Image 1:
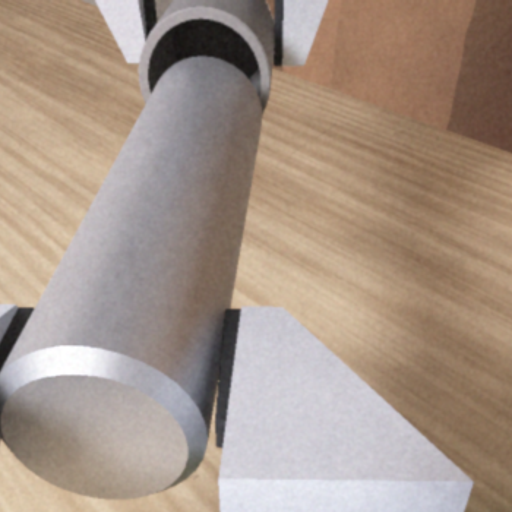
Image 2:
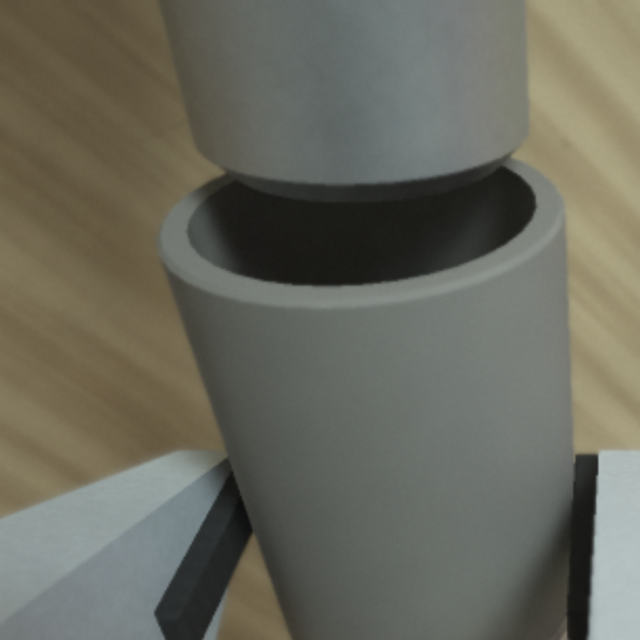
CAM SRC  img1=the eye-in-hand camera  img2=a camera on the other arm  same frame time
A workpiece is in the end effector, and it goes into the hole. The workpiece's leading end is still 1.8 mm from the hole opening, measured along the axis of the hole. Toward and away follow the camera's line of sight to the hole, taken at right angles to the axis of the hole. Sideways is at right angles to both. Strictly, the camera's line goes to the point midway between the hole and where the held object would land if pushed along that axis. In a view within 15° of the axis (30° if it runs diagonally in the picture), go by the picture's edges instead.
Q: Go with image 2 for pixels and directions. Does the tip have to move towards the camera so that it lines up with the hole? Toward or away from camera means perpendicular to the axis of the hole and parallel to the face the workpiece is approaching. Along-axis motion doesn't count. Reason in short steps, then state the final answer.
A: Image 2: tip at (370, 153), hole at (366, 207)
Image 1: tip at (207, 112), hole at (204, 81)
Let g be the gap along the axis, d the offset away from image 2's camera, and s the offset to the right in image 2
s ≈ 1.0 mm
In image 2 it looks 4.0 mm out along the axis: 0.93 g + 0.37 d = 4.0
In image 1 it looks 5.8 mm out along the axis: 0.3 g + 0.75 d + 0.59 s = 5.8
Solving: g = 1.8 mm, d = 6.2 mm
Final answer: Yes
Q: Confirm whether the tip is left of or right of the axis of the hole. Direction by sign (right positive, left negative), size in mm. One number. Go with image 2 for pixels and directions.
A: +1.0
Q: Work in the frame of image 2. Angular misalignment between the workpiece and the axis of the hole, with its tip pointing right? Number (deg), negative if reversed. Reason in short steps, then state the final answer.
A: Tip at (370, 153)
10 mm back along its center line: (351, 12)
If it were straight, that would be at (346, 14)
The difference has a component of 4.7 px right
At about 14.06 px/mm, that's 4.7 / 14.06 = 0.3 mm
Its back end leans asin(0.3 / 10) = 2° that way, so its tip points left
Final answer: -2
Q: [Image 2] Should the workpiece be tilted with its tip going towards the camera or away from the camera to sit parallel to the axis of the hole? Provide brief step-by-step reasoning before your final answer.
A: If it were straight, the workpiece would be seen about 71° from end-on
It's seen about 73° from end-on
Its back end leans 73 - 71 = 2° away from the camera, so its tip points towards the camera
Final answer: Away
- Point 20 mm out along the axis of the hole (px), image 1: (193, 111)
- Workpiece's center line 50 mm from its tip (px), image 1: (171, 219)
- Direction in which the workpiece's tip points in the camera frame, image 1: [0.07, -0.67, 0.74]
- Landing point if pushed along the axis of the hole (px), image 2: (374, 176)
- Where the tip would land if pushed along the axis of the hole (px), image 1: (208, 109)
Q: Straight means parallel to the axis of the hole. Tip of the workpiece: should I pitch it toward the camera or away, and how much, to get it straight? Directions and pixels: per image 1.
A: Away, 2°
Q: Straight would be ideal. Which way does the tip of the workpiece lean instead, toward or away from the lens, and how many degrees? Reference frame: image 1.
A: Toward the lens, 2°
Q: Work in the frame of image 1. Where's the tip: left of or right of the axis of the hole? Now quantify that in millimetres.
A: Right, 2.9 mm
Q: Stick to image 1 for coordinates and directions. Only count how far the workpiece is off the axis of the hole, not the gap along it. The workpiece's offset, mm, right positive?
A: 2.9 mm
